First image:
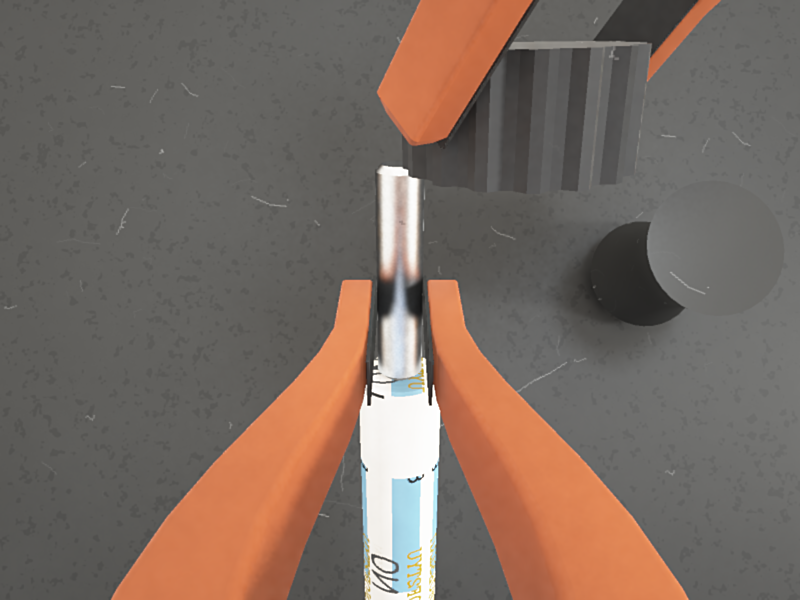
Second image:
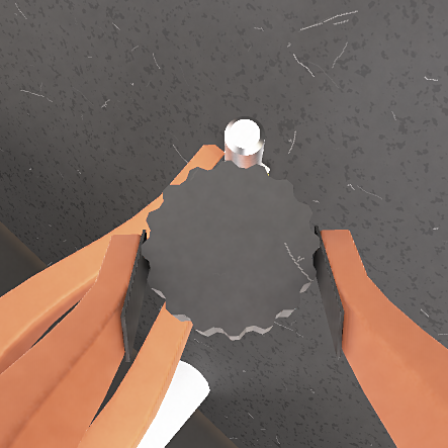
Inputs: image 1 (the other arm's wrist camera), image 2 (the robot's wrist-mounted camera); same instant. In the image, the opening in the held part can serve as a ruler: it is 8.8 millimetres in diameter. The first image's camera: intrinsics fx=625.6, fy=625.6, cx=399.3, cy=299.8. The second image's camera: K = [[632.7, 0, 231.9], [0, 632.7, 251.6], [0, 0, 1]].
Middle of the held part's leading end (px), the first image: (515, 166)
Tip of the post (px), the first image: (399, 163)
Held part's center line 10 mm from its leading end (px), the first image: (519, 88)
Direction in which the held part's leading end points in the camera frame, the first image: [0.02, 0.92, 0.40]
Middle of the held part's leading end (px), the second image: (232, 260)
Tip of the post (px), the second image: (244, 133)
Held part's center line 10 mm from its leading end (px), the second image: (230, 251)
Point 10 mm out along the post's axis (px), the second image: (245, 115)
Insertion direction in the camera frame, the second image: [0.00, 0.17, 0.99]
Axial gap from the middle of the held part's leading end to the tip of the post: 4.2 mm
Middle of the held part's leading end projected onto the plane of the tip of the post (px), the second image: (232, 263)
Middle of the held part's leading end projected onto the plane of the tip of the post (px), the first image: (513, 196)
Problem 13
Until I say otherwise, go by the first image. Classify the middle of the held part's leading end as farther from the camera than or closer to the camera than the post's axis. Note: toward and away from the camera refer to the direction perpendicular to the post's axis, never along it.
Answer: Closer
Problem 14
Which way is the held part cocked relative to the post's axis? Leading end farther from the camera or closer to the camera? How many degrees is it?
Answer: 0°
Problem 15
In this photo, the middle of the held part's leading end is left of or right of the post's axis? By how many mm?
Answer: 17.4 mm right
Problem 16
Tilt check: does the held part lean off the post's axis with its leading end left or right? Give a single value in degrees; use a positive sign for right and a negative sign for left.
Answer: 1
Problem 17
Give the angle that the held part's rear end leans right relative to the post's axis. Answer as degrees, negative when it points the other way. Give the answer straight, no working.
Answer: -1
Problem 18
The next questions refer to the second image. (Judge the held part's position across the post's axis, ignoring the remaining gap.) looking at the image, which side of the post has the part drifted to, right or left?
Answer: left
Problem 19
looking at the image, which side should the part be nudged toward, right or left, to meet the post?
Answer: right
